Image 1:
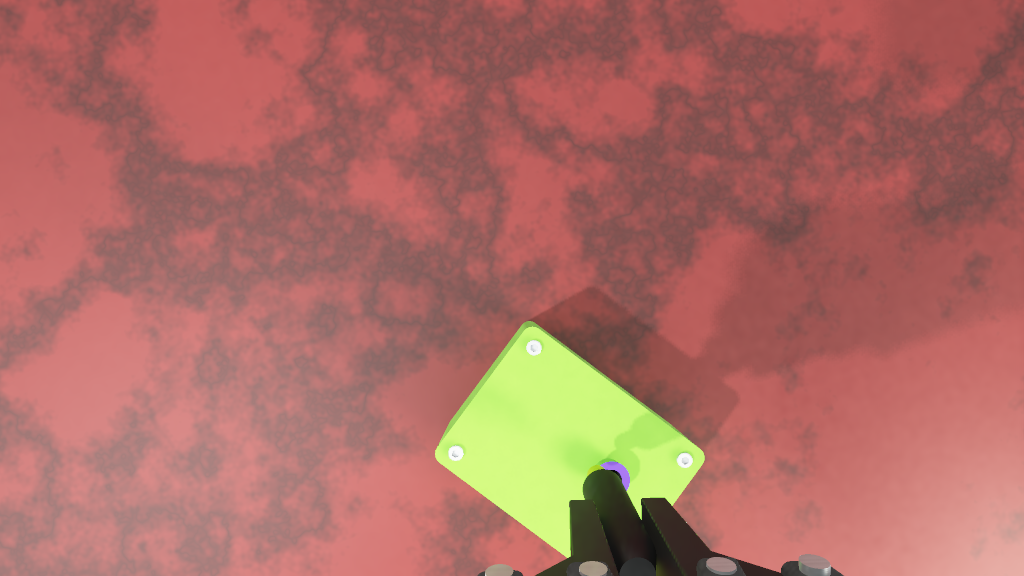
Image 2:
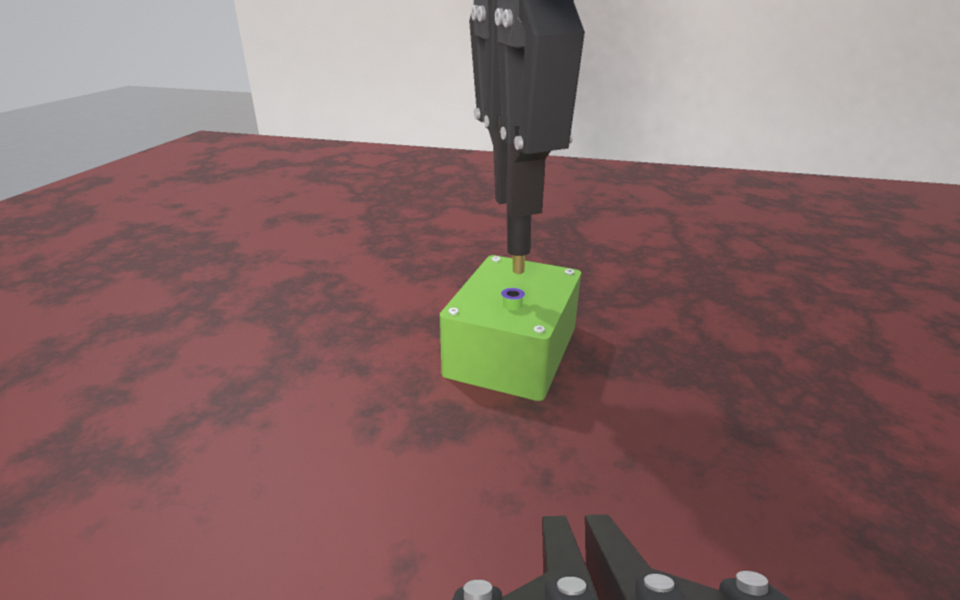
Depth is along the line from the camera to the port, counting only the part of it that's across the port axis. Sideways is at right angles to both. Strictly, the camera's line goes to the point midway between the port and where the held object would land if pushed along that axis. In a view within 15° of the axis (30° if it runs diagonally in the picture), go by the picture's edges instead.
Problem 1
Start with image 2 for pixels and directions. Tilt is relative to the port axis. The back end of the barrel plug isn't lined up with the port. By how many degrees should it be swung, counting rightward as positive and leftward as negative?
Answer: +2.2°

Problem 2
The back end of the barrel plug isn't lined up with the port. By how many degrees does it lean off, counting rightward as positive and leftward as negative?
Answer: -2.2°

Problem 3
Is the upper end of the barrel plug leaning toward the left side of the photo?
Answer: Yes

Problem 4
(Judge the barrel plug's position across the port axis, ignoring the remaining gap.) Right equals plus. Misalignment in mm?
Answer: 2.1 mm

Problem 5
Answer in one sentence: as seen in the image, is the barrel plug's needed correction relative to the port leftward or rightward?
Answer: Its needed correction is leftward.

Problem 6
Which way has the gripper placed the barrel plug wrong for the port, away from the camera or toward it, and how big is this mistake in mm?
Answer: Away from the camera, 6.7 mm.

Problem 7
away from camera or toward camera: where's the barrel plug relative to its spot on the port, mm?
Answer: away from camera, 6.7 mm
